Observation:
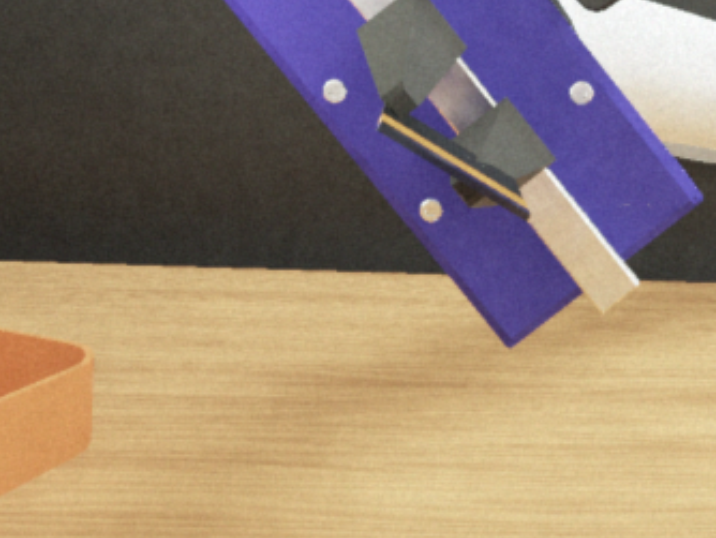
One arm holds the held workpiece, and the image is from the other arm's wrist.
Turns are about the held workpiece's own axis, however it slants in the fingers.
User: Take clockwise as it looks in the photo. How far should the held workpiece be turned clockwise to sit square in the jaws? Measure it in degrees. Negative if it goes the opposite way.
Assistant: 19

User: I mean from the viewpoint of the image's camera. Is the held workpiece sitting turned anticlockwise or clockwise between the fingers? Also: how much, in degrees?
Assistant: Anticlockwise, 19°

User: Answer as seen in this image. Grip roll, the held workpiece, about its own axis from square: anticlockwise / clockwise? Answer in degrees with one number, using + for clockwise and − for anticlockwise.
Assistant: -19

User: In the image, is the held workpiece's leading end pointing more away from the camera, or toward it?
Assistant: Toward
